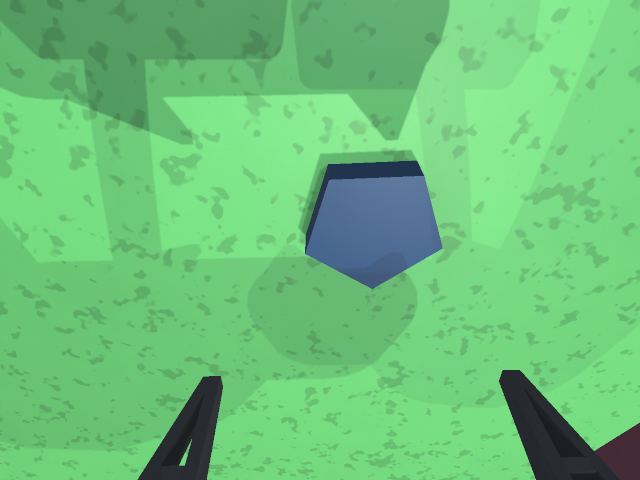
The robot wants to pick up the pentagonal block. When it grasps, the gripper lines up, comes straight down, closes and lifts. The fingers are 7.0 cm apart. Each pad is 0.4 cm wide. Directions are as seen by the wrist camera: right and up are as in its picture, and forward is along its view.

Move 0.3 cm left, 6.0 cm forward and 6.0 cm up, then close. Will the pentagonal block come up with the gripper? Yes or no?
No
